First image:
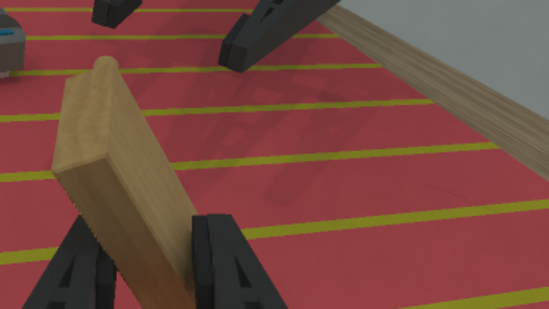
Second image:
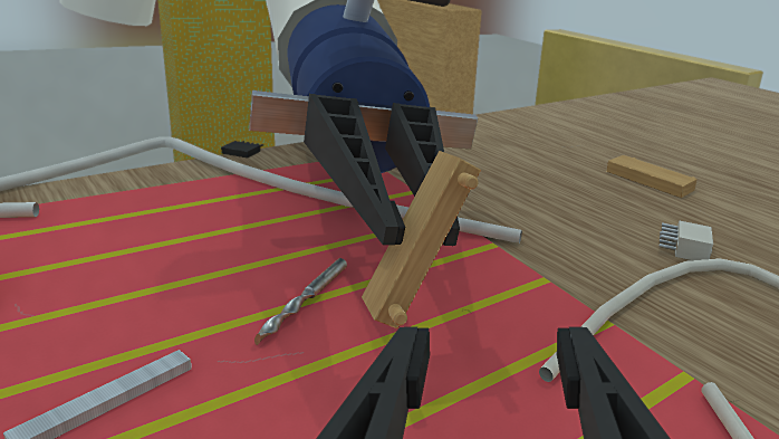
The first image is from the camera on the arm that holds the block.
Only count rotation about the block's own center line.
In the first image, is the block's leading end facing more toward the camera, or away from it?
away

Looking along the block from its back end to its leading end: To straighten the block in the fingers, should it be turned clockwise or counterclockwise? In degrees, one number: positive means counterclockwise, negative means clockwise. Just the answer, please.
-23

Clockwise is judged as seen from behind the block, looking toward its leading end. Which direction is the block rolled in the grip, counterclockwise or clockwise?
counterclockwise
